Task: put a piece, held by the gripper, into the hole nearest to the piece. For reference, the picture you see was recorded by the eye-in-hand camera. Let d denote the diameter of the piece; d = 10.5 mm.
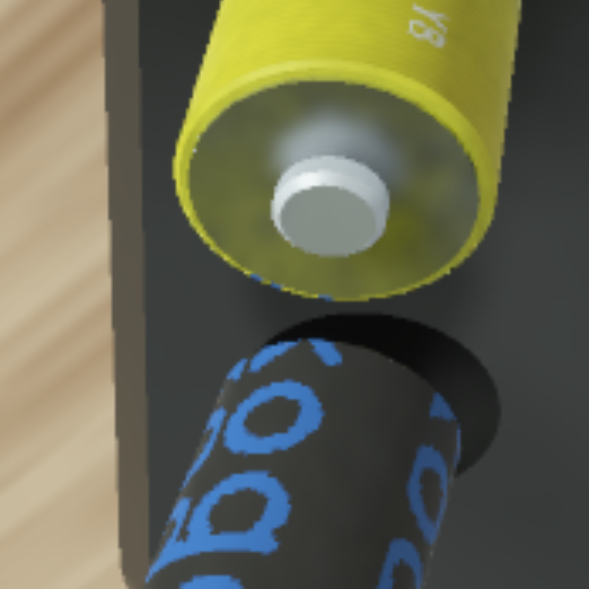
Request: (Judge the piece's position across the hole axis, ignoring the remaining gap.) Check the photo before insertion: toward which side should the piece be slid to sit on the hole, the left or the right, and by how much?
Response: The right, 1 mm

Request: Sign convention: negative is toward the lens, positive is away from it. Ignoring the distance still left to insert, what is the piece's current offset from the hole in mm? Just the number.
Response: -3

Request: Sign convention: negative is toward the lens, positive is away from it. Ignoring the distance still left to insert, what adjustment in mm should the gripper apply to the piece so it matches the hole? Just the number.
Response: 3

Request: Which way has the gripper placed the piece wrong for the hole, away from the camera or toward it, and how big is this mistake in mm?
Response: Toward the camera, 3 mm.

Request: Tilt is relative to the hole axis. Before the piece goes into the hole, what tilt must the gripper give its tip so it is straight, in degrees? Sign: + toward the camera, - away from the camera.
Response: -4°

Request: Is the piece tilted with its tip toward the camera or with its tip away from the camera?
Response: It's tilted 4° with its tip toward the camera.

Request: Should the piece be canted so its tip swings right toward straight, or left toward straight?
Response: Left

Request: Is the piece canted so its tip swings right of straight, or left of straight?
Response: Right
